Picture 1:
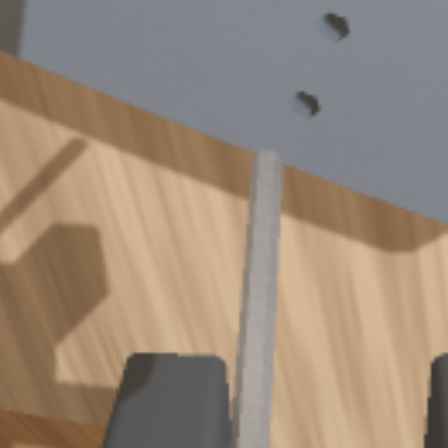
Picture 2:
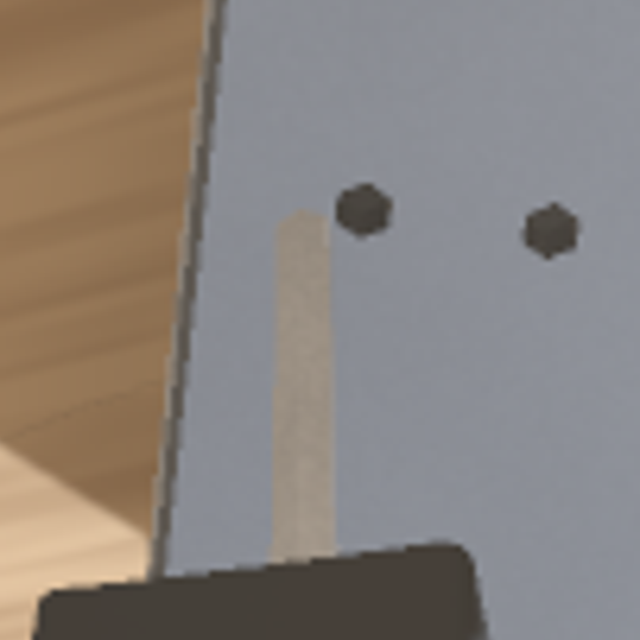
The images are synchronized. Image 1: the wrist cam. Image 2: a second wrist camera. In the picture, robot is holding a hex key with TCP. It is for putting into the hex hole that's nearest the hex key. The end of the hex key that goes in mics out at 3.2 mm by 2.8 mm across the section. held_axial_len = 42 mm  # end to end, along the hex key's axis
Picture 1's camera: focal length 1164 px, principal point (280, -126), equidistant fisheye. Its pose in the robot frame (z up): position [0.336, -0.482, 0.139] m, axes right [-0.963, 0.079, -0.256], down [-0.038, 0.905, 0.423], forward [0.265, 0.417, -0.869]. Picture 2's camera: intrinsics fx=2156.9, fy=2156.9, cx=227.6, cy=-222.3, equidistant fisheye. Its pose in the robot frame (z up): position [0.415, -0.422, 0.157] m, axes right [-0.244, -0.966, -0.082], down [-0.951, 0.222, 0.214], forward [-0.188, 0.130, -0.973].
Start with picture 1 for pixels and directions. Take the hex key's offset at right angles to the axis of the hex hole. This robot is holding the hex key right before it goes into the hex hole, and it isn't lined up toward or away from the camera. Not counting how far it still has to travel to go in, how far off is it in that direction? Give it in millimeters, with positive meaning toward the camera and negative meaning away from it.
-3 mm
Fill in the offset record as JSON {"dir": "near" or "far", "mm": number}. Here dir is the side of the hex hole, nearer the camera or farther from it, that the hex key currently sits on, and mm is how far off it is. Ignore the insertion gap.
{"dir": "far", "mm": 3}
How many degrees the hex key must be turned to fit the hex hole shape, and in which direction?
17° clockwise
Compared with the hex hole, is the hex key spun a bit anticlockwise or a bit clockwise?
anticlockwise
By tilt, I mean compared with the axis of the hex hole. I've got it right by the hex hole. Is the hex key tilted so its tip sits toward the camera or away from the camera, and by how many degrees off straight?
Tip away from the camera, 5°
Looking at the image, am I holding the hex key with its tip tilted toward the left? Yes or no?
Yes
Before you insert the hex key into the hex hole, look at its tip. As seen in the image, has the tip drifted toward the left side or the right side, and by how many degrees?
The left side, 12 degrees
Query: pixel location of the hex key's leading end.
(267, 159)
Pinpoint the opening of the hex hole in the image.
(304, 105)
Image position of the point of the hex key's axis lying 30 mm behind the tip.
(253, 378)
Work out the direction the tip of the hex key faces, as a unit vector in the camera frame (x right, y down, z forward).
[0.03, -0.43, 0.90]
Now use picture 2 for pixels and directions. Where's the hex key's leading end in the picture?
(305, 229)
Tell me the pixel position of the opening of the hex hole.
(363, 210)
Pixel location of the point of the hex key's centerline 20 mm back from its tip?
(304, 481)
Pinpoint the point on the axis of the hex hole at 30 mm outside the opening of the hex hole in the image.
(347, 475)
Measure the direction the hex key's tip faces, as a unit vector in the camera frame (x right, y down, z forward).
[0.03, -0.43, 0.90]
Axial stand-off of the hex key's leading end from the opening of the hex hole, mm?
7 mm
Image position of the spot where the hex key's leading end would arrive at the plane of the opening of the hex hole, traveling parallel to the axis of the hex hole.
(310, 181)
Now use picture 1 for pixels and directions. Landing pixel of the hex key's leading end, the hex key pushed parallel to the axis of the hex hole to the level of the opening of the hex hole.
(284, 121)
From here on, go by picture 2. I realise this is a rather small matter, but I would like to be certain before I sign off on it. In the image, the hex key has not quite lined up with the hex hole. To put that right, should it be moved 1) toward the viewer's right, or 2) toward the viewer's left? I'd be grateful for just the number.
1
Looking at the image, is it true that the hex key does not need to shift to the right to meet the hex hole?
No
